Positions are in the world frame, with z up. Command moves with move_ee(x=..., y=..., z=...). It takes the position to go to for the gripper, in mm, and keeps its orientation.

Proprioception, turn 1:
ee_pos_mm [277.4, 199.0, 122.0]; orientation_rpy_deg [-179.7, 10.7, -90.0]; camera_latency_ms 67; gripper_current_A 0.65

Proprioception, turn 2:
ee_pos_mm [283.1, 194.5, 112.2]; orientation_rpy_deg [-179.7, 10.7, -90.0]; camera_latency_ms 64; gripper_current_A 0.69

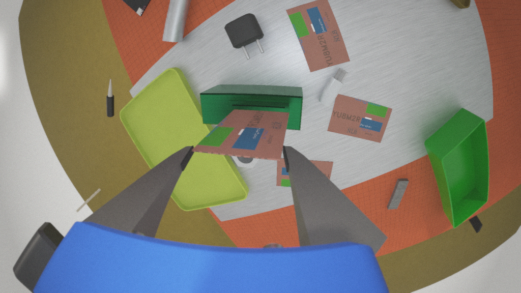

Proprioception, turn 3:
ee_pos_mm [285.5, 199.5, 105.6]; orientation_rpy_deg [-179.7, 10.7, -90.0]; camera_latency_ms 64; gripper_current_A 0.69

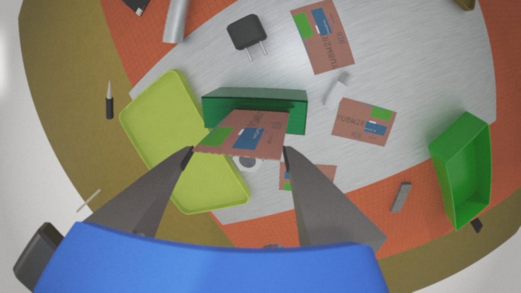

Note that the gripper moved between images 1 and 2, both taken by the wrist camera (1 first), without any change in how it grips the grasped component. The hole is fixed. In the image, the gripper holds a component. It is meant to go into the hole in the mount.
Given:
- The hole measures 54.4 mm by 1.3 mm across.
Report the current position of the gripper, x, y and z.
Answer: [285.5, 199.5, 105.6]
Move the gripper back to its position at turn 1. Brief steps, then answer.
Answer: Now at [285.5, 199.5, 105.6]
Move by [-8.1, -0.5, 16.4]
x: 285.5 - 8.1 = 277.4
y: 199.5 - 0.5 = 199.0
z: 105.6 + 16.4 = 122.0
Answer: move_ee(x=277.4, y=199.0, z=122.0)
